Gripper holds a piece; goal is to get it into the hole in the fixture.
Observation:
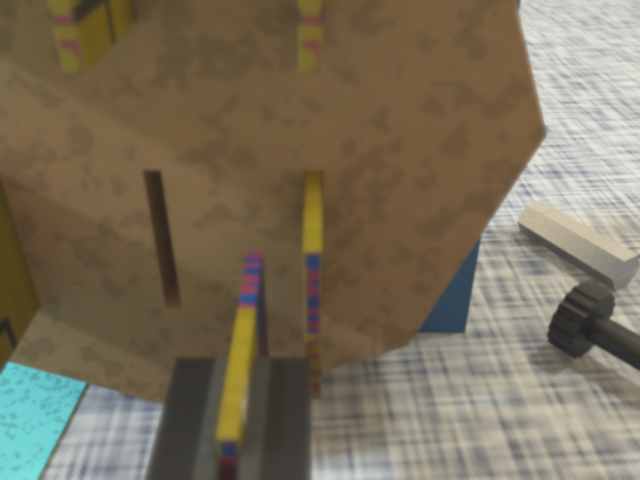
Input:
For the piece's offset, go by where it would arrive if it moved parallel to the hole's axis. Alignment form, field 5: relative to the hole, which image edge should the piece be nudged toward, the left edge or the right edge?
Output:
Left edge
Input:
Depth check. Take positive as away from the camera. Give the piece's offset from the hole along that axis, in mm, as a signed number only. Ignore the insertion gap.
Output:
+5.6
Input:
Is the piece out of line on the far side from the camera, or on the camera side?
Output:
On the far side from the camera, 5.6 mm.
